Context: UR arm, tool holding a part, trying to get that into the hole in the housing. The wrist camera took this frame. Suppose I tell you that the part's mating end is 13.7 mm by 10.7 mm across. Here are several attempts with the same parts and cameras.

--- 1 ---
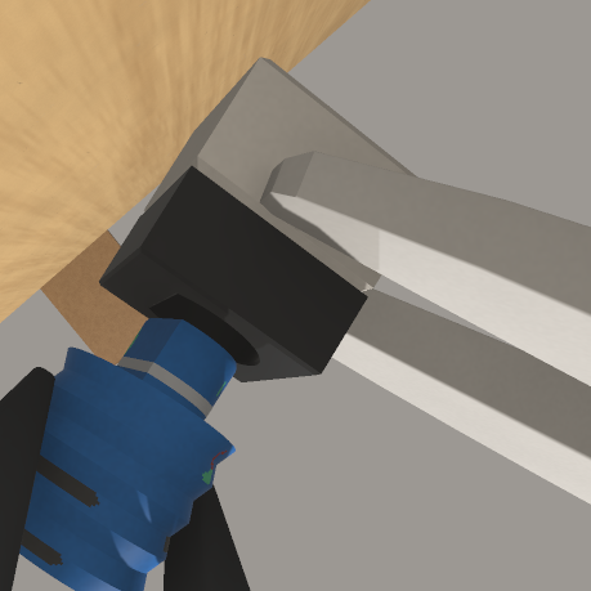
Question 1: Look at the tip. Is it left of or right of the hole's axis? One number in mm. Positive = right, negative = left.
0

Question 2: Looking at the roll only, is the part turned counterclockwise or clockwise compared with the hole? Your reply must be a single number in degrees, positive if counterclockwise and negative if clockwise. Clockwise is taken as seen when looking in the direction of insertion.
-9

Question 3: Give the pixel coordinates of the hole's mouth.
(198, 326)

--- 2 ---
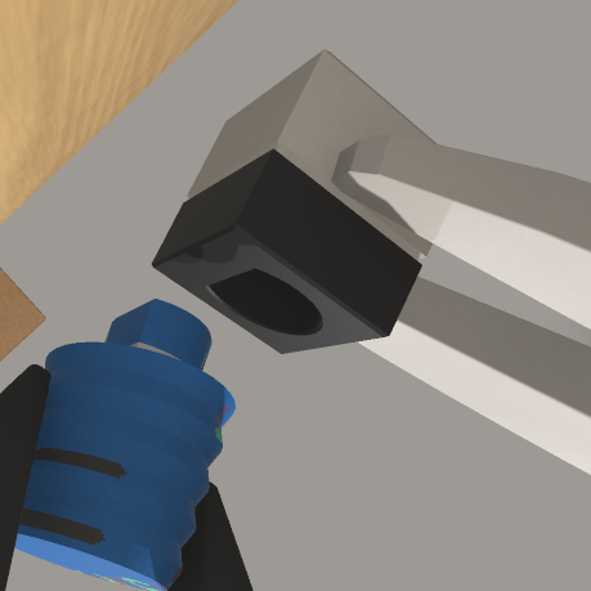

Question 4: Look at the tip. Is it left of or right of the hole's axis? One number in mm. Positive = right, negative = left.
-10

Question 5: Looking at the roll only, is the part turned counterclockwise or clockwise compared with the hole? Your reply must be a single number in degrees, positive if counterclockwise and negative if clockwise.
-2

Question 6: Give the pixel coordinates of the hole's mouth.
(261, 300)

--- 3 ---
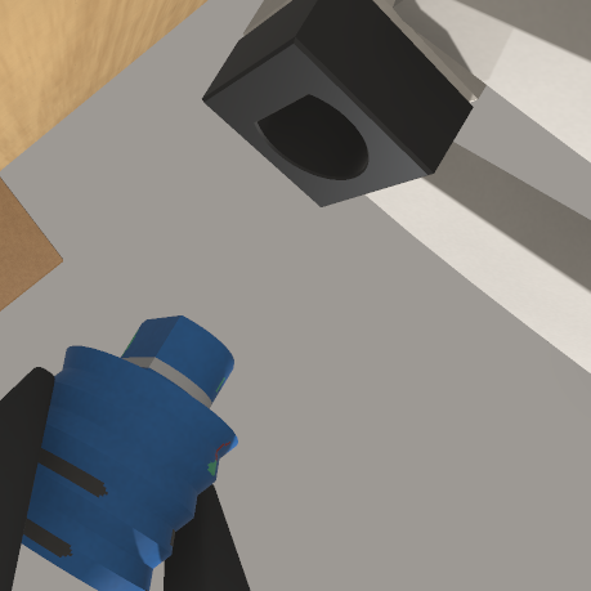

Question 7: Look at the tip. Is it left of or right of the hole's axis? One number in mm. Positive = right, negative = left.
0

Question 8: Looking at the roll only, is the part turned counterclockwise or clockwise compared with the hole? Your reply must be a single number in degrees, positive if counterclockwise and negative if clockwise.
0

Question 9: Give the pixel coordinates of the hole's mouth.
(309, 136)

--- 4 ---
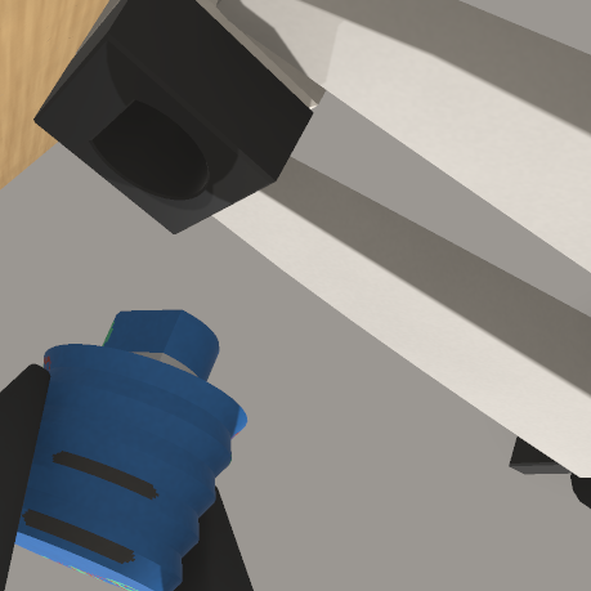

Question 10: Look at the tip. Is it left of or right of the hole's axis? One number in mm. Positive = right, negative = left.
13

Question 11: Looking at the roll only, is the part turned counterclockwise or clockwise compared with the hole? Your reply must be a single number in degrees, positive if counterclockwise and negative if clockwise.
-18

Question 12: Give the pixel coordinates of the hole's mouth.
(145, 151)

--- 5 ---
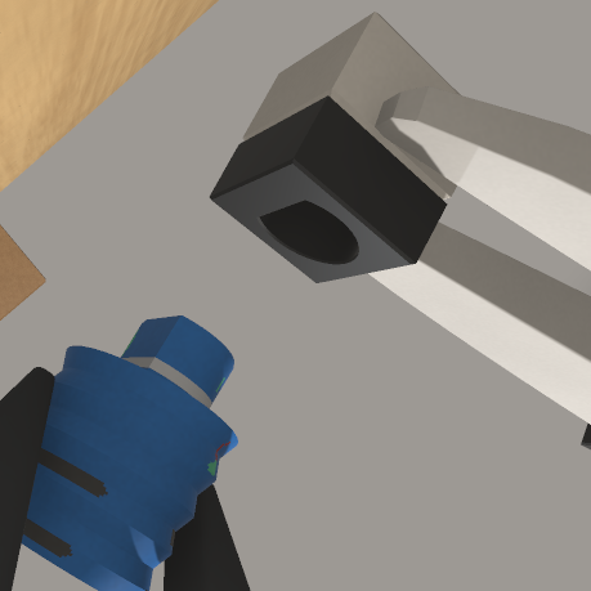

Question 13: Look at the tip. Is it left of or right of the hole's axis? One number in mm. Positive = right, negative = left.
-7

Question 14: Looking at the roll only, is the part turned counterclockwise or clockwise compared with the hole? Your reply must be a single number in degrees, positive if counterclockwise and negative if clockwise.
0

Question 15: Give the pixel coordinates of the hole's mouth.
(305, 230)

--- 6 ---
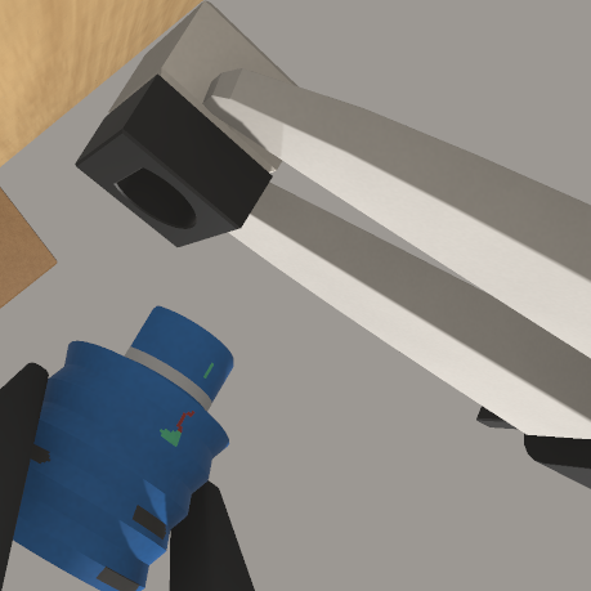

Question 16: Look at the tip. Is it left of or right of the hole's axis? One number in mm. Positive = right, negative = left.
14

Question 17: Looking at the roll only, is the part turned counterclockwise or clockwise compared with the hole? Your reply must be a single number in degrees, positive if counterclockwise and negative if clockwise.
30

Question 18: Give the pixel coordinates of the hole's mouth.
(152, 196)

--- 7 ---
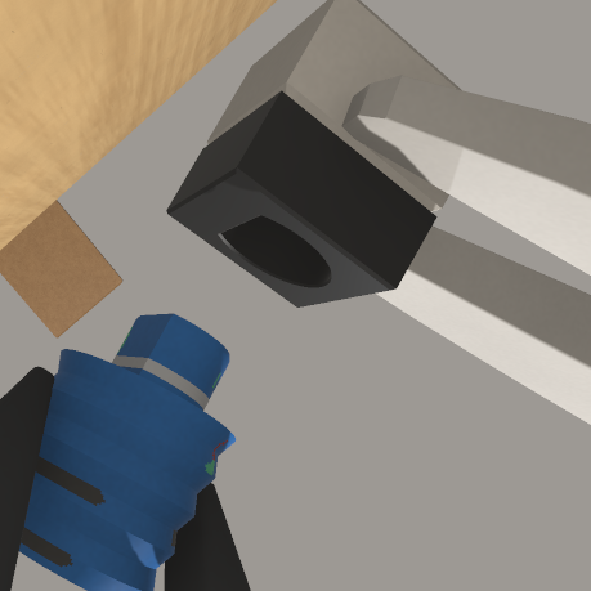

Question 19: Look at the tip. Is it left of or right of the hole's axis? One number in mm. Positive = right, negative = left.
-4

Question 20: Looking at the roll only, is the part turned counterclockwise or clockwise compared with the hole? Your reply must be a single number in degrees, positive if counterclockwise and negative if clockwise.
-5

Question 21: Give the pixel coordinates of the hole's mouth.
(271, 249)

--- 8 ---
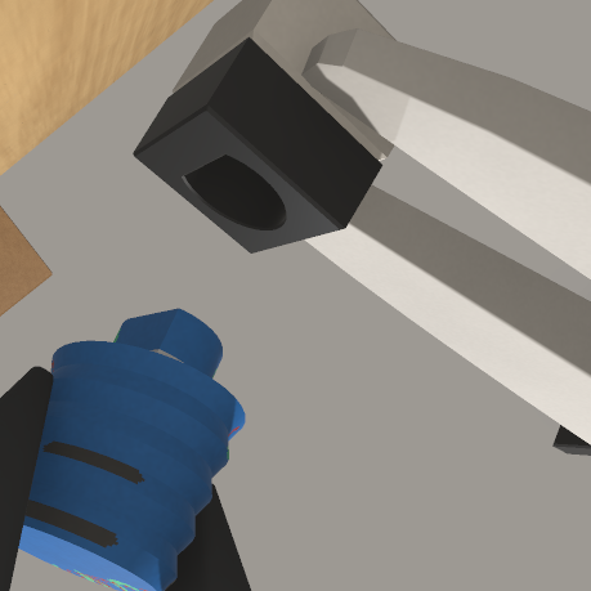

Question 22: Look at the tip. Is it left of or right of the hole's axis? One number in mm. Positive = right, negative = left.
3

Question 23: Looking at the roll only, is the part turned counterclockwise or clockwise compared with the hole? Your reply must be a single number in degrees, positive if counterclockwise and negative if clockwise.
-9

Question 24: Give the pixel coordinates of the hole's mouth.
(231, 191)
